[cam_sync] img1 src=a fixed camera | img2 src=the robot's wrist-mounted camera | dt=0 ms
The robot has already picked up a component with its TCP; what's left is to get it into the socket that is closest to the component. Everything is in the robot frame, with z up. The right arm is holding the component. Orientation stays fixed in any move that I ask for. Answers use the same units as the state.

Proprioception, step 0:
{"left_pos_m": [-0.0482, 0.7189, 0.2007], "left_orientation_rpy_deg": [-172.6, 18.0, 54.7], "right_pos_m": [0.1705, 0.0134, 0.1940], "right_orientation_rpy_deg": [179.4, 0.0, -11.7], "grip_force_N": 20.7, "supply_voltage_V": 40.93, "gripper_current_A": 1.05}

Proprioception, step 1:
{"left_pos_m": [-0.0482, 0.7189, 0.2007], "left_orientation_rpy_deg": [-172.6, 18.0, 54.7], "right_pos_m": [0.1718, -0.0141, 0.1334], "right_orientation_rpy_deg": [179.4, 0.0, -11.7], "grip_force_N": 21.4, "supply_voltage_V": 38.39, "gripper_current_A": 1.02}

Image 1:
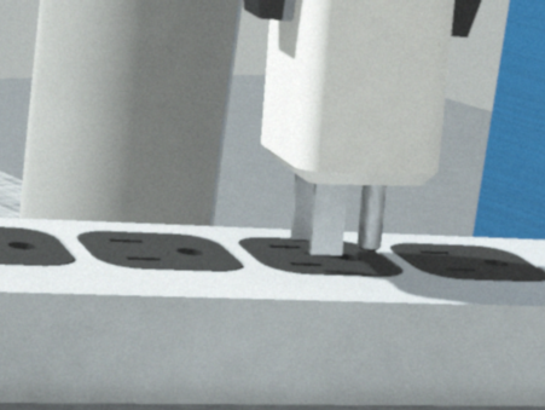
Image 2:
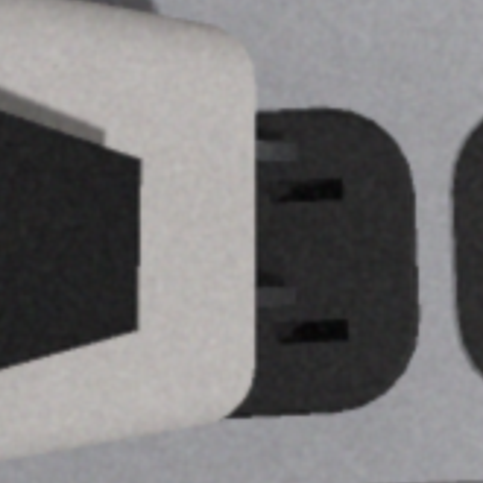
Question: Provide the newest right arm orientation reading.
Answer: [179.4, 0.0, -11.7]

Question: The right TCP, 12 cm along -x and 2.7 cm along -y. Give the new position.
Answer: [0.0518, -0.0411, 0.1334]

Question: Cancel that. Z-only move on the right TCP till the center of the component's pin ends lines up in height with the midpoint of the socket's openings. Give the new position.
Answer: [0.1718, -0.0141, 0.1306]

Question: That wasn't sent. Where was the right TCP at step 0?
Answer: [0.1705, 0.0134, 0.1940]
